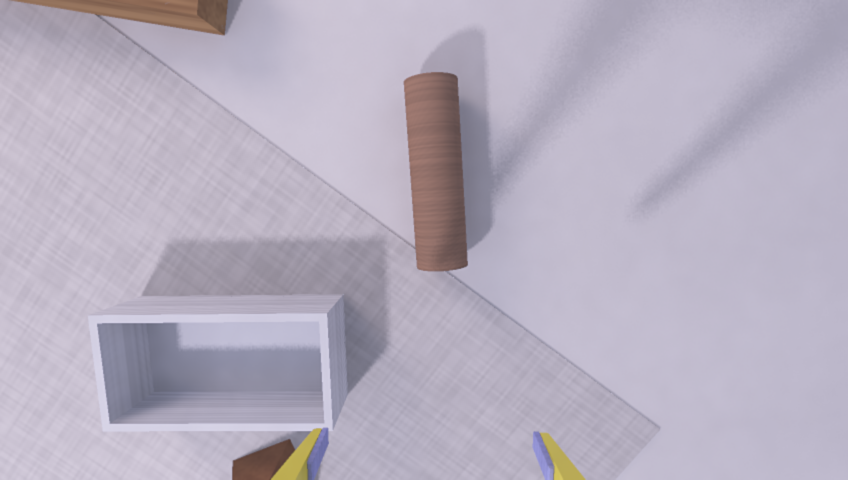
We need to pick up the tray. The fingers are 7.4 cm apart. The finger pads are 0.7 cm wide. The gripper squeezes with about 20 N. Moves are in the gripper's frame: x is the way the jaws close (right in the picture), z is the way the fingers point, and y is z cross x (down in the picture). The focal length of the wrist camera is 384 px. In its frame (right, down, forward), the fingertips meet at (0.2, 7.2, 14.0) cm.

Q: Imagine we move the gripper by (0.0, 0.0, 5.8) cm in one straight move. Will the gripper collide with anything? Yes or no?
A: No

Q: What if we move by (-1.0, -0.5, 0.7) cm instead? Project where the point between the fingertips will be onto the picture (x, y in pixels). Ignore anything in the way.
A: (402, 411)

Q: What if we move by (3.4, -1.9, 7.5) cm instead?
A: (493, 319)

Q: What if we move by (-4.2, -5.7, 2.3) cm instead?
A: (327, 269)

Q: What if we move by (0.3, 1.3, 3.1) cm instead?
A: (437, 419)

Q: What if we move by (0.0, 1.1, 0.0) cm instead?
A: (429, 463)

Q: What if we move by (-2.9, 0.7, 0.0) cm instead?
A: (350, 452)
